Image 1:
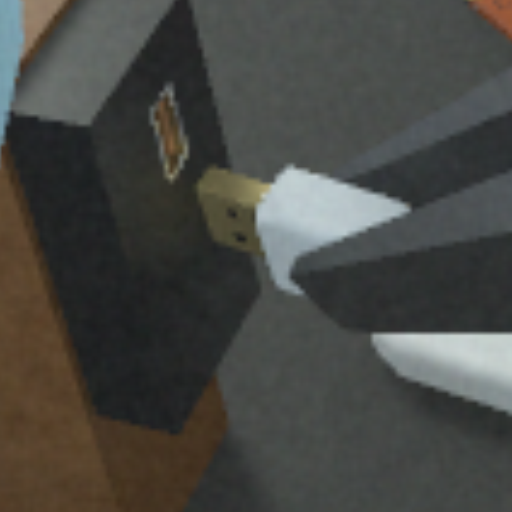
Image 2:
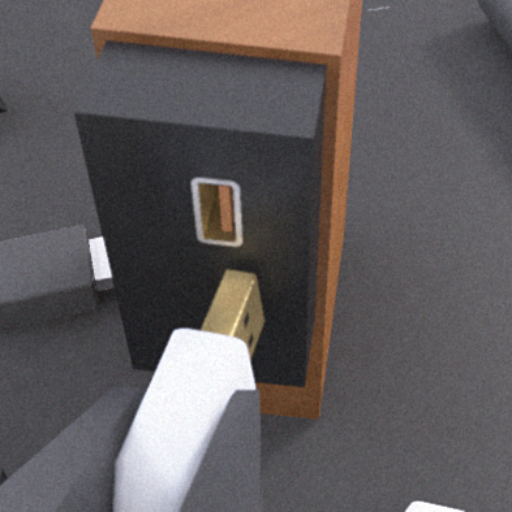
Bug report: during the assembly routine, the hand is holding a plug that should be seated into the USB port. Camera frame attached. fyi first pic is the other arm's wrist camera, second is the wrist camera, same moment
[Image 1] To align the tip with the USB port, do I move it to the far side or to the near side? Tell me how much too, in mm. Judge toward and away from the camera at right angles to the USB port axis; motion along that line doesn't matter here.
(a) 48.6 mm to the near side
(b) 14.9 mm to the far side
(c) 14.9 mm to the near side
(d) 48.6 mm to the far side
c
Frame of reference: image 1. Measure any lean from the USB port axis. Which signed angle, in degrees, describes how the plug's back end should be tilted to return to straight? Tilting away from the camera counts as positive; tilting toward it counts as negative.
+5°
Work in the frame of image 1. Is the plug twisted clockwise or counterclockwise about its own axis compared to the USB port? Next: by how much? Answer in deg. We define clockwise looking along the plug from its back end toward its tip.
counterclockwise, 5°
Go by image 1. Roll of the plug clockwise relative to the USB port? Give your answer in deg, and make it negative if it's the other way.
-5
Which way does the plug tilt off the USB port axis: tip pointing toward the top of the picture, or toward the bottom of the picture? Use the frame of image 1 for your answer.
up
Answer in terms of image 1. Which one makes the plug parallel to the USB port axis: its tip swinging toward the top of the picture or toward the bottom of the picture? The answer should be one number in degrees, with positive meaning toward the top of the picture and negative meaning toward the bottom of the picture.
-6
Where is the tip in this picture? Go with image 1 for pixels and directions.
(211, 203)
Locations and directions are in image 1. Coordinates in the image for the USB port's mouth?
(169, 133)
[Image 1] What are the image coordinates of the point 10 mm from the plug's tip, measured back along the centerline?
(269, 222)
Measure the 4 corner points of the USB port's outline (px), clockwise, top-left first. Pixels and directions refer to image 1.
(168, 89), (185, 153), (170, 176), (153, 111)
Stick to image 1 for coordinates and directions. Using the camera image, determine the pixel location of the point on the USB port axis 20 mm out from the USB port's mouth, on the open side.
(300, 157)
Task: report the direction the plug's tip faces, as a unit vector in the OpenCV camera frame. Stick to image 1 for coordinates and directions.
[-0.84, -0.23, 0.49]
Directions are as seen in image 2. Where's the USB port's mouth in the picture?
(217, 213)
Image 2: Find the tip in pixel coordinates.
(246, 295)
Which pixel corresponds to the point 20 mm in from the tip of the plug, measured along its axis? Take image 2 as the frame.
(198, 417)
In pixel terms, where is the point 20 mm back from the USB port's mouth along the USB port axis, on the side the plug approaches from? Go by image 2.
(184, 341)
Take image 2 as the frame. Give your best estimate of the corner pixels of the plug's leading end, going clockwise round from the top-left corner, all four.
(226, 268), (256, 273), (265, 320), (236, 315)
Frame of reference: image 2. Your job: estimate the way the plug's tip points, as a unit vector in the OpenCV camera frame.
[0.21, -0.69, 0.69]
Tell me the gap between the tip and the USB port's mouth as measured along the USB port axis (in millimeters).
1.4 mm
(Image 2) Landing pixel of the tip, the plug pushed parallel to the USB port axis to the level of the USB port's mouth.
(247, 287)
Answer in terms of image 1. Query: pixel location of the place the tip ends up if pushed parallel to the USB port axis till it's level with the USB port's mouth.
(203, 201)
